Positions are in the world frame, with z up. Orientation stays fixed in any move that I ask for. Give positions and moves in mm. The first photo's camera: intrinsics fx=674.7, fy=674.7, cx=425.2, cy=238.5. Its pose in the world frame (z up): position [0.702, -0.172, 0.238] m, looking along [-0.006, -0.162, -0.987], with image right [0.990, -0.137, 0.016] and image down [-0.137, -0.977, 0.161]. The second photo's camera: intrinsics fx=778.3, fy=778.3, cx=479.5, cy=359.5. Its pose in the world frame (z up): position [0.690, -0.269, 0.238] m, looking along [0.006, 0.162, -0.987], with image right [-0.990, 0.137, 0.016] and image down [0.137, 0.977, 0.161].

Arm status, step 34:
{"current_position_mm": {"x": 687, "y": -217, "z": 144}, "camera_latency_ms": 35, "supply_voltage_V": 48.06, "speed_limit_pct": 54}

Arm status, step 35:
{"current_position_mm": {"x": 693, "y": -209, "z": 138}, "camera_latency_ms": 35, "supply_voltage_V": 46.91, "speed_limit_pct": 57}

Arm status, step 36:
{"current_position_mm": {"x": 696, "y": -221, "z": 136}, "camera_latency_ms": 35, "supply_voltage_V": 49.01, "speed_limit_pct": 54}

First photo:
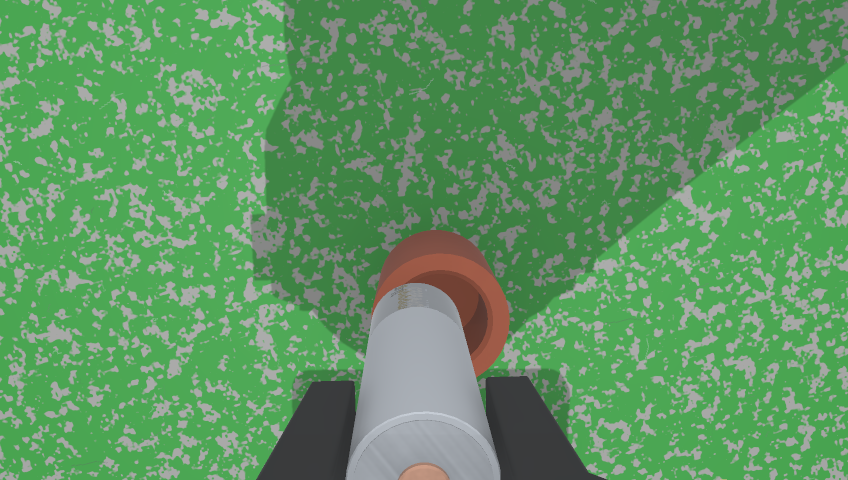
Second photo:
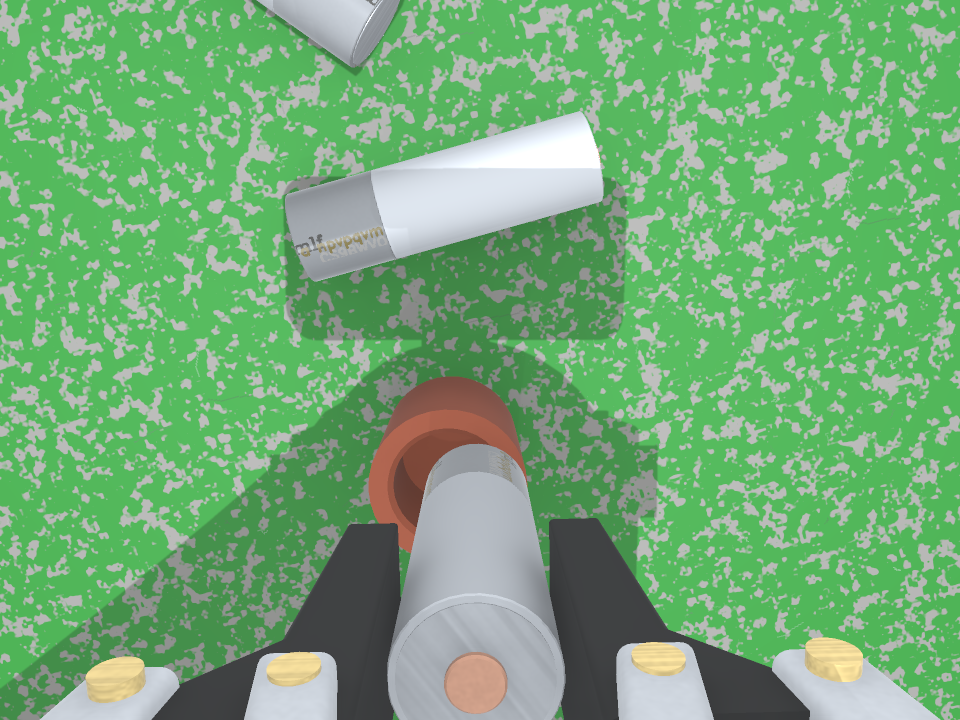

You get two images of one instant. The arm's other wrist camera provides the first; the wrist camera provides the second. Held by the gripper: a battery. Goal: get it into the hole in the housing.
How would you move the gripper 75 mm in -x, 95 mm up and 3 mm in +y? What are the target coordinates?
{"x": 621, "y": -218, "z": 231}
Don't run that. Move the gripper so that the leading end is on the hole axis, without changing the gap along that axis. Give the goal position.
{"x": 702, "y": -222, "z": 136}
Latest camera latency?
35 ms
